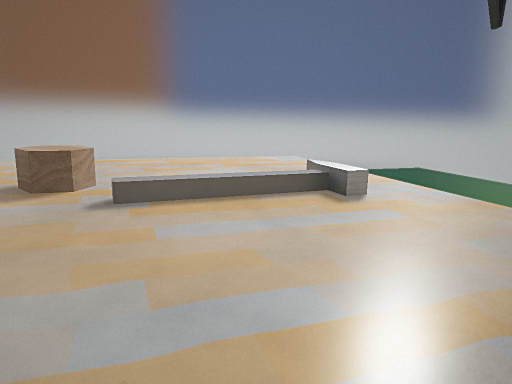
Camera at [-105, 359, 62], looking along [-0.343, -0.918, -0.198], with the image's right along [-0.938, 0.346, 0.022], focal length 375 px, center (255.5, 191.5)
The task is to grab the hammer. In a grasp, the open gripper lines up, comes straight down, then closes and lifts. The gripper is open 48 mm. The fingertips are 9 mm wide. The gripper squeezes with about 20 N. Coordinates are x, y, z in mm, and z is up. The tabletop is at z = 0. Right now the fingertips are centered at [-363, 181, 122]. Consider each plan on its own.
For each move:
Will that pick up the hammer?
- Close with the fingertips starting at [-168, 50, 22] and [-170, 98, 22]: No
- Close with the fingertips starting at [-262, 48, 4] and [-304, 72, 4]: Yes
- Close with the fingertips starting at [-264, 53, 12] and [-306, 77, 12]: Yes
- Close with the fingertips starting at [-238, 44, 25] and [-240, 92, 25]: No
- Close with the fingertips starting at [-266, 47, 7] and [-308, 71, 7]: Yes
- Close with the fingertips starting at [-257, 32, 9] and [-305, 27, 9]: Yes
